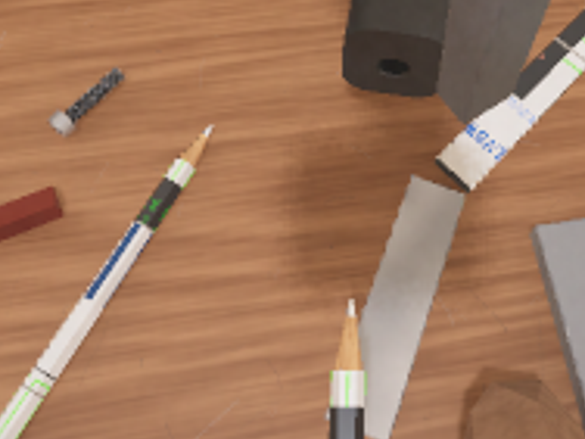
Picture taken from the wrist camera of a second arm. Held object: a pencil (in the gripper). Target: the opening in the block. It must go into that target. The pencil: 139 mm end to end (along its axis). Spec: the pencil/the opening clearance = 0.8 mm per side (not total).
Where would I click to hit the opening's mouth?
(392, 68)

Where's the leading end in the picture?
(351, 299)

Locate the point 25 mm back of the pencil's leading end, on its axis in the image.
(347, 411)

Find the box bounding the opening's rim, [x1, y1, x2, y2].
[377, 60, 408, 76]

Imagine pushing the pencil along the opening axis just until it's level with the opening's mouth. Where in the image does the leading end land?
(385, 60)

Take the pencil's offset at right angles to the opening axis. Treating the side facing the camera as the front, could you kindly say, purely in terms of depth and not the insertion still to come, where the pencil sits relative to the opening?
In front of it

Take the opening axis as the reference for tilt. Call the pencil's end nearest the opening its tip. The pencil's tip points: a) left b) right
a

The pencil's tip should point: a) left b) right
b

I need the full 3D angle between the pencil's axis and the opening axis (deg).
9°
